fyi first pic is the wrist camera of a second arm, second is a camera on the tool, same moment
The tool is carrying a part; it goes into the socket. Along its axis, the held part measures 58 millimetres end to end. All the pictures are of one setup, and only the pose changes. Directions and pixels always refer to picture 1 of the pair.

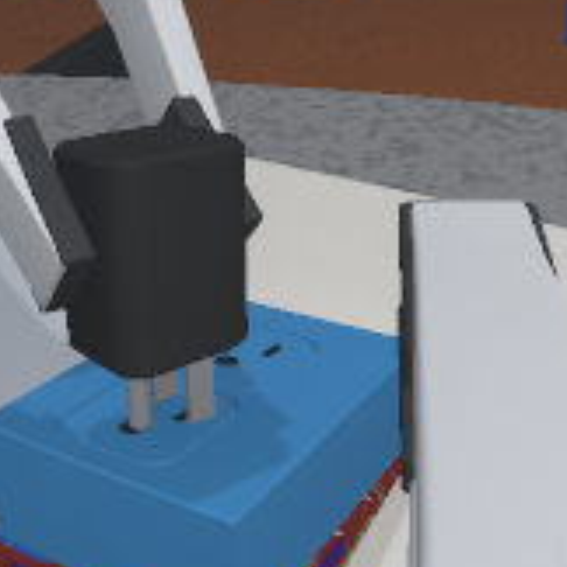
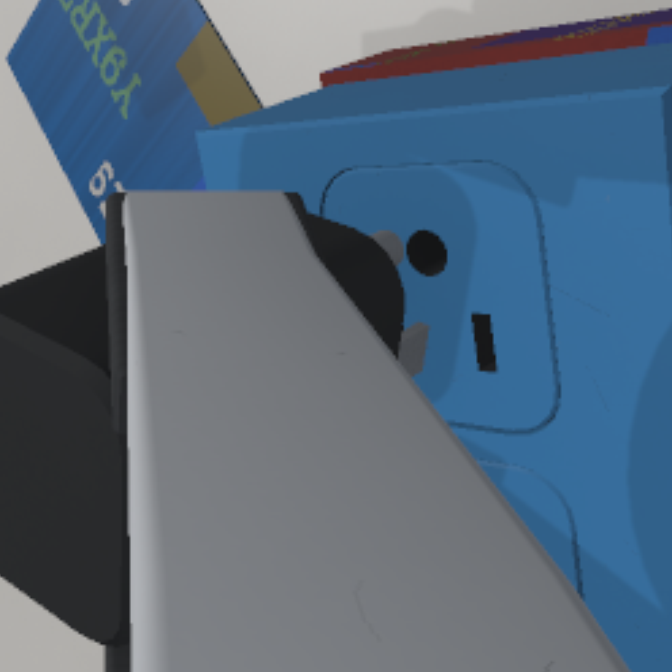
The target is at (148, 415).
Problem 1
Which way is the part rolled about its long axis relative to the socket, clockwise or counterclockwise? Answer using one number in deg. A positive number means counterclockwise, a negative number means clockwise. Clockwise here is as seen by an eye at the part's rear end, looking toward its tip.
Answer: -18

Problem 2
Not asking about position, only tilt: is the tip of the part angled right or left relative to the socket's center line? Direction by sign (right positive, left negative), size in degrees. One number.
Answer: 2

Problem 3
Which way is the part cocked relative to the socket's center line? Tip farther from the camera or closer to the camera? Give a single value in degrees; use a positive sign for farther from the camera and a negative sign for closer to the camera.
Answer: -1

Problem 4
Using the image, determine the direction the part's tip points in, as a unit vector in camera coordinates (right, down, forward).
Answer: [-0.03, 0.94, 0.34]

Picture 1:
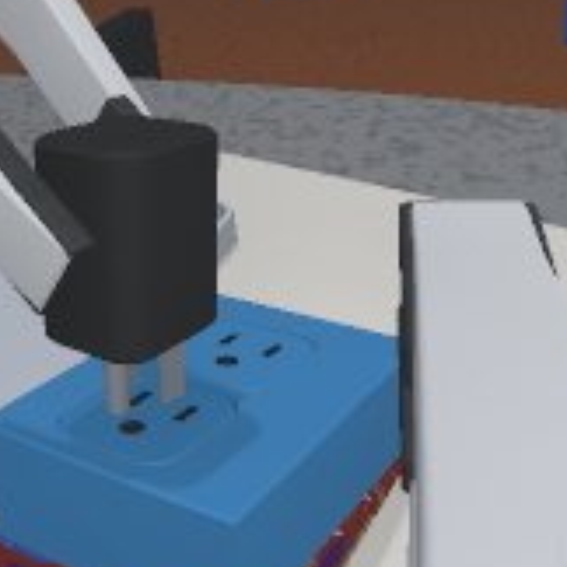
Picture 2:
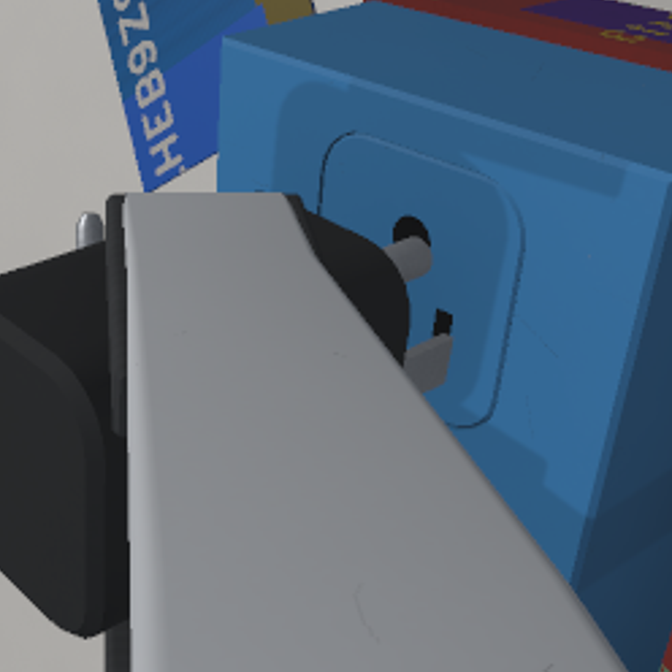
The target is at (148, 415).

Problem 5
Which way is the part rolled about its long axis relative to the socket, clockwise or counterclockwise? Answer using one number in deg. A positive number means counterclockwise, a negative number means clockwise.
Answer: -2

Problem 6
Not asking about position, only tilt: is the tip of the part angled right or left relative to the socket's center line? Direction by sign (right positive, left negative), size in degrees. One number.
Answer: 0

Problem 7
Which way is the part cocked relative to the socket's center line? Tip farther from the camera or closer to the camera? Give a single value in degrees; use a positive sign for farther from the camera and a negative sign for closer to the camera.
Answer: 0

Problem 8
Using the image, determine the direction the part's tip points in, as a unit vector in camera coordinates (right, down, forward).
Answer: [-0.07, 0.93, 0.36]

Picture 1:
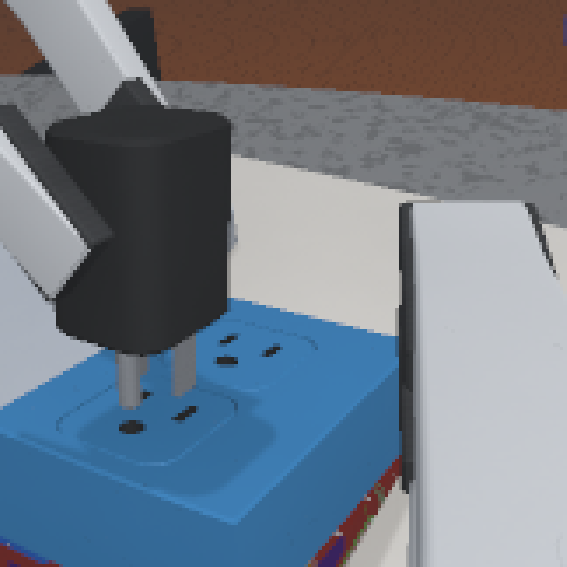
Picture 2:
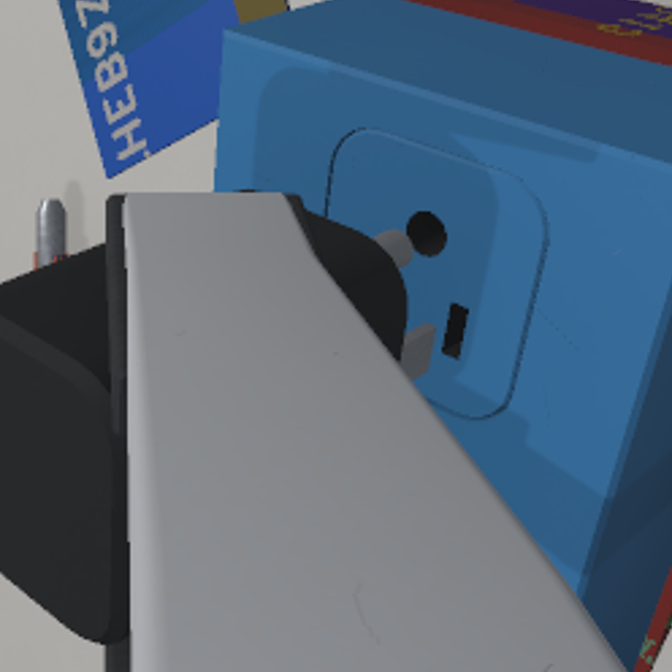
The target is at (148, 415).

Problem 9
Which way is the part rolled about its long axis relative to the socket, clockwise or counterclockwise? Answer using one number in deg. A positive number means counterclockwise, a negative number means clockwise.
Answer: 0

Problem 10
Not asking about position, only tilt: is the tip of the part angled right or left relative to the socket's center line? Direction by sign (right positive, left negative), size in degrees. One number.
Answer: 0

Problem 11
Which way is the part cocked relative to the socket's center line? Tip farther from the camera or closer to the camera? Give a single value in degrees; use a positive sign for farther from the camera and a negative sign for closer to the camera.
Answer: 0

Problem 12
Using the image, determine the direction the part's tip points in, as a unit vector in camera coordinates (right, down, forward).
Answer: [-0.07, 0.93, 0.36]

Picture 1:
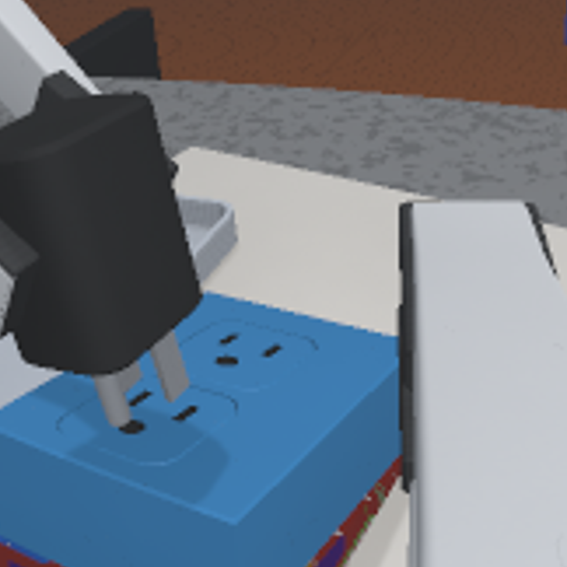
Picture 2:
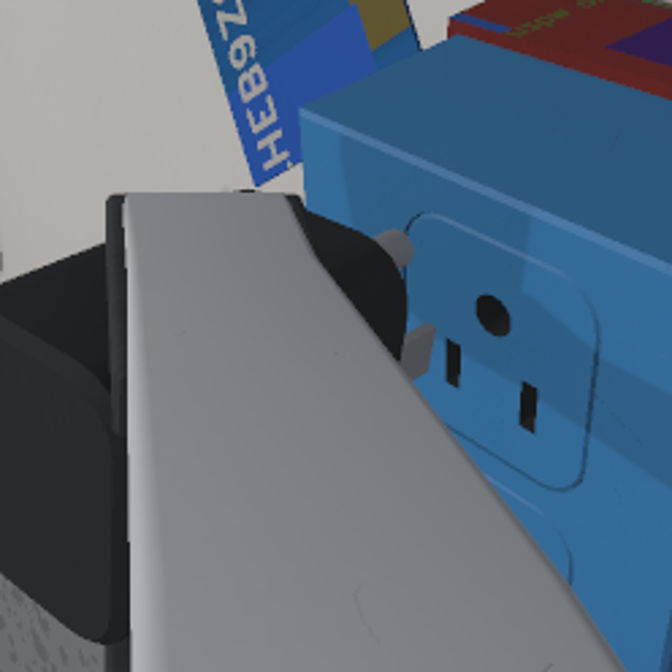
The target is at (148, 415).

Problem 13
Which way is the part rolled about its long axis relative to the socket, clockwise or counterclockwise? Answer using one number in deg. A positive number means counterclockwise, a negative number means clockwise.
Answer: -2

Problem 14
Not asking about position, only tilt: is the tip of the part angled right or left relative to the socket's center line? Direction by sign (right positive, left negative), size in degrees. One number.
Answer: 14

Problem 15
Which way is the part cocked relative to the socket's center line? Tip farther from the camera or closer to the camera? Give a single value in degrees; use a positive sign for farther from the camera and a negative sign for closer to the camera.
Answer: 2

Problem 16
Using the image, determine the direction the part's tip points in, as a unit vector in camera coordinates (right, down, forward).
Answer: [0.16, 0.88, 0.44]
